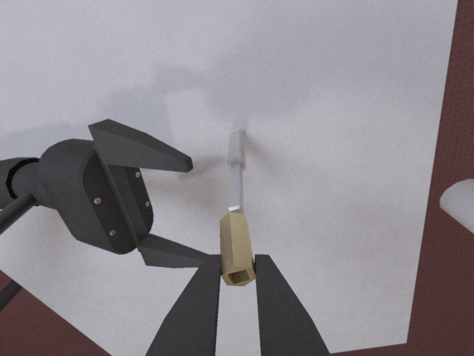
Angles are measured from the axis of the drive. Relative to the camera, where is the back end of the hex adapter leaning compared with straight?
Away from the camera
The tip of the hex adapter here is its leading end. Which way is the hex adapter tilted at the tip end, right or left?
Left
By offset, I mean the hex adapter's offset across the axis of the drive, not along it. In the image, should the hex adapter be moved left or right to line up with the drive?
Right
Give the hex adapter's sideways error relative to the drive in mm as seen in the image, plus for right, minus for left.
-1.4 mm
